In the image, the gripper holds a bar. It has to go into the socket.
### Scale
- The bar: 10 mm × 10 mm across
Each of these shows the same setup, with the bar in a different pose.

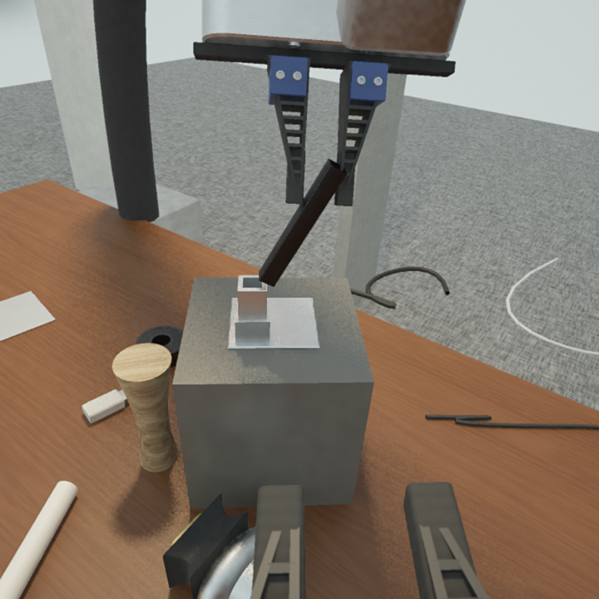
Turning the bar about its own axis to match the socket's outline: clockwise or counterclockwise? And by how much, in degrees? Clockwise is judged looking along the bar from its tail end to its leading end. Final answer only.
0°
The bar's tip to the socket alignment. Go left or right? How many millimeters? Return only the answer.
Left, 8.0 mm
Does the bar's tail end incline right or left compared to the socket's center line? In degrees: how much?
Right, 27°
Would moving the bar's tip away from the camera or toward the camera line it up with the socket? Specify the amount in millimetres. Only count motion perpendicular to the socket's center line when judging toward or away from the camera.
Away, 2.8 mm
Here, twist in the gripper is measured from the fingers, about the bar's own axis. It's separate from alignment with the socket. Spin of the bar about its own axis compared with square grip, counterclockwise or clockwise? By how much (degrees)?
0°
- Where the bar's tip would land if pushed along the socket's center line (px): [266, 285]

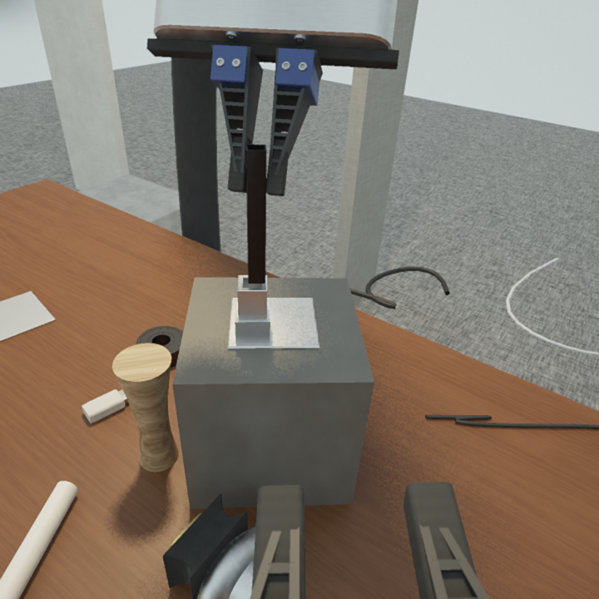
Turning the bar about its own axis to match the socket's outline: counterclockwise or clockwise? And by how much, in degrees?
Clockwise, 3°
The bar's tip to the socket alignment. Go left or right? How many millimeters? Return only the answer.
Left, 2.4 mm
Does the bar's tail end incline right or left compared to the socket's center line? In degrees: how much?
0°
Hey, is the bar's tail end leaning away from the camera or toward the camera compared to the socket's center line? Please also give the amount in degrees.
0°
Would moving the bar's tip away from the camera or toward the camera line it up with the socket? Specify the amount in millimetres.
Away, 0.6 mm
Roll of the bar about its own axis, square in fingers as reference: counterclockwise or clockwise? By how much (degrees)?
Counterclockwise, 17°
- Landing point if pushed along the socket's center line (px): [256, 283]

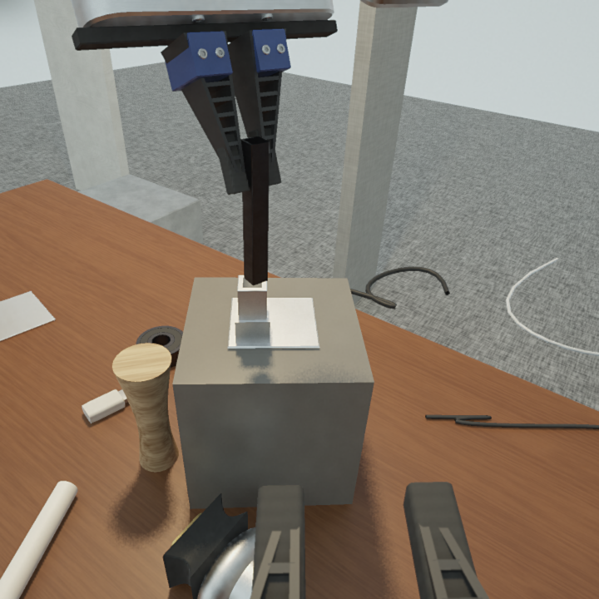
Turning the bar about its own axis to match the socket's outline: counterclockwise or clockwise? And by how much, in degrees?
Clockwise, 33°
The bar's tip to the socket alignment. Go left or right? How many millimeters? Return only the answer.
Left, 2.0 mm
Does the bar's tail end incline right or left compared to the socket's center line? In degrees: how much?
0°
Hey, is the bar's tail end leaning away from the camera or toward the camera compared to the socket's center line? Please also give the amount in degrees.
0°
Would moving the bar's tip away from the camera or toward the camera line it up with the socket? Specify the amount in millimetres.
Away, 11.1 mm
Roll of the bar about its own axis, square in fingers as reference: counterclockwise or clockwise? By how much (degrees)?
0°
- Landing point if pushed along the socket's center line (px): [256, 293]

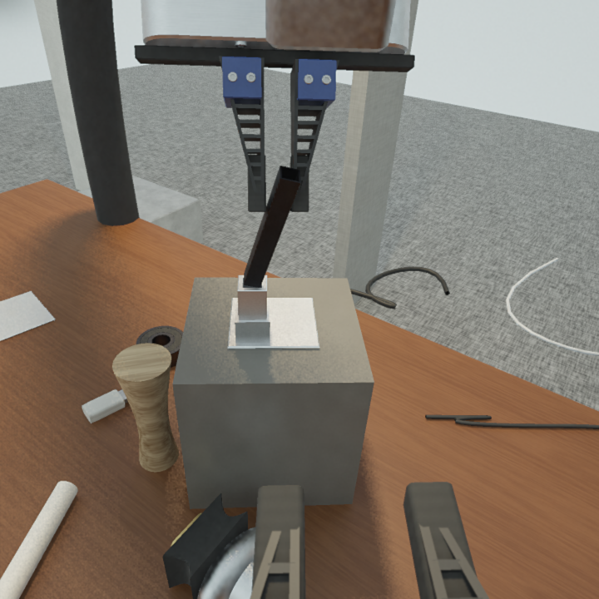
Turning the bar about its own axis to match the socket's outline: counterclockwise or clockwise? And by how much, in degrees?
Clockwise, 2°
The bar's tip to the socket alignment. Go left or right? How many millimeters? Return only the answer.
Right, 0.1 mm
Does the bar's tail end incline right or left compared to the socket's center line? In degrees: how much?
Right, 14°
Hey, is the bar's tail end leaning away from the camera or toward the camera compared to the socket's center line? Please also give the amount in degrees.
Toward, 16°
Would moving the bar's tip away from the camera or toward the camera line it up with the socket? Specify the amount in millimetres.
Away, 2.2 mm
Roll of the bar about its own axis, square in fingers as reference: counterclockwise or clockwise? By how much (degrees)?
Clockwise, 2°
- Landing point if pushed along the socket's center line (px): [252, 284]

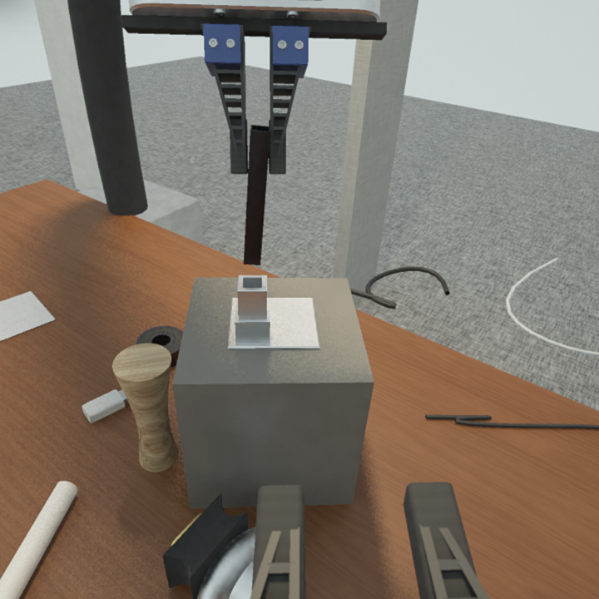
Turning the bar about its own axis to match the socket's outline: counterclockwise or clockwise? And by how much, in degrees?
0°
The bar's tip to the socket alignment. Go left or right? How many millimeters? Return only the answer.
Right, 0.1 mm
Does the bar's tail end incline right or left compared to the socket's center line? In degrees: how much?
Right, 4°
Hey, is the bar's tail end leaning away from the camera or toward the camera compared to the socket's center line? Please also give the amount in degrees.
0°
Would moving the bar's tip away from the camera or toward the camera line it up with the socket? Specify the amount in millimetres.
Toward, 8.8 mm
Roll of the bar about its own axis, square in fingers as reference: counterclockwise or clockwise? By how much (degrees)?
0°
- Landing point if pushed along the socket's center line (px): [252, 274]

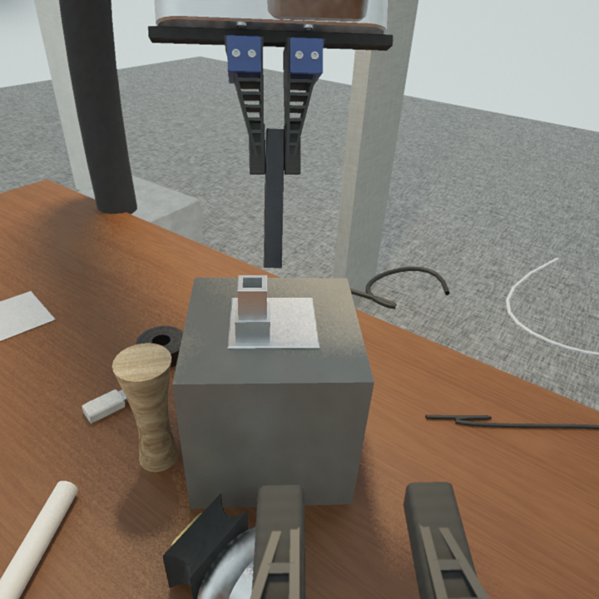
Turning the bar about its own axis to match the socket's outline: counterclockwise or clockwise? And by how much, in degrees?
Clockwise, 3°
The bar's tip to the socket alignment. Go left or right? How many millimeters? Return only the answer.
Left, 11.5 mm
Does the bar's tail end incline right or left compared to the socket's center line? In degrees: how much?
Right, 1°
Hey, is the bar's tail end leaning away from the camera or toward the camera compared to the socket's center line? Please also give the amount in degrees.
Away, 30°
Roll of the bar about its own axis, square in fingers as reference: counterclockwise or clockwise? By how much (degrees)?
Counterclockwise, 1°
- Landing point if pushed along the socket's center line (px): [272, 282]

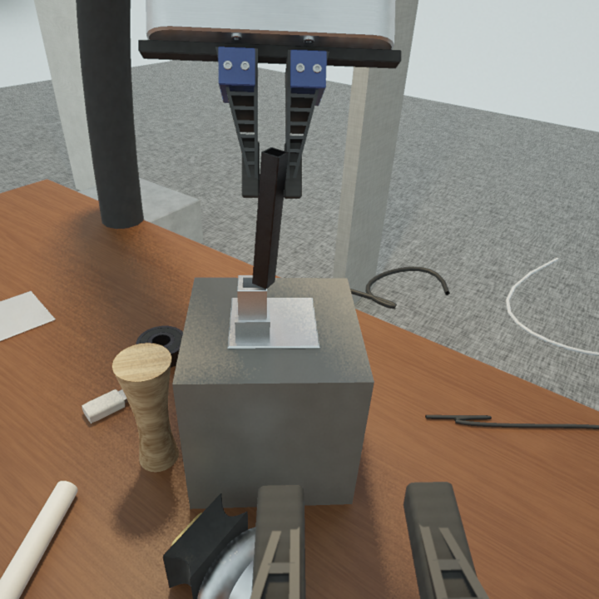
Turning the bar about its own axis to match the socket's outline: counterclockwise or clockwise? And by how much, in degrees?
Counterclockwise, 32°
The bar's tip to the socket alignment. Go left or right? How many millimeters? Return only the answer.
Left, 6.4 mm
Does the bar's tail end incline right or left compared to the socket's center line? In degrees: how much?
Right, 4°
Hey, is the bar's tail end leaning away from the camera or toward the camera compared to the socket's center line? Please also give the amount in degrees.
Toward, 2°
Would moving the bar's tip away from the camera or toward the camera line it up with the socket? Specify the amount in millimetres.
Away, 4.2 mm
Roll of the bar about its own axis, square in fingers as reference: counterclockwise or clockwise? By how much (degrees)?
Clockwise, 32°
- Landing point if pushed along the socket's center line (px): [263, 286]

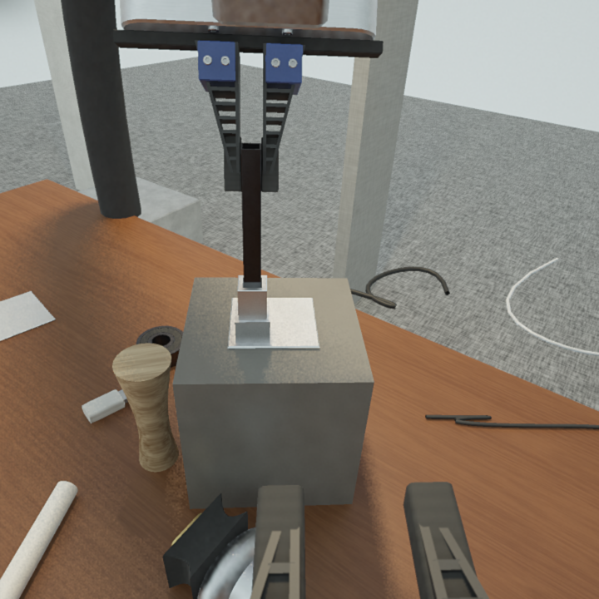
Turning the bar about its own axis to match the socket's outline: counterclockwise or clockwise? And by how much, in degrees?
0°
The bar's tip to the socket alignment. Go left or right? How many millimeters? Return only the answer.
0.0 mm
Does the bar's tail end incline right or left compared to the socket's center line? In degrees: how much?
0°
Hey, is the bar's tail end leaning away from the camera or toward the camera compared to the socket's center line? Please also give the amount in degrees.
0°
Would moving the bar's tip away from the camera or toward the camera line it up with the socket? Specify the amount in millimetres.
0.0 mm
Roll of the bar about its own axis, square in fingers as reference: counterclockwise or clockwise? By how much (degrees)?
0°
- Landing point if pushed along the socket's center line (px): [252, 282]
